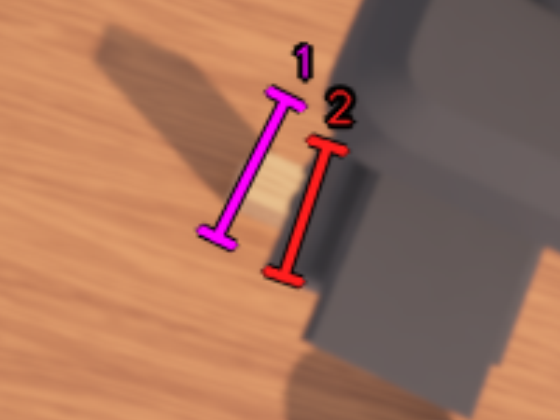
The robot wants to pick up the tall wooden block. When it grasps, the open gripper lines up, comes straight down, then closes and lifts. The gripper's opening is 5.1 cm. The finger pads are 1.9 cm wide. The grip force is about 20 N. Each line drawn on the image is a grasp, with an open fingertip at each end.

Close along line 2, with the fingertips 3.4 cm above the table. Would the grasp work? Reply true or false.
true
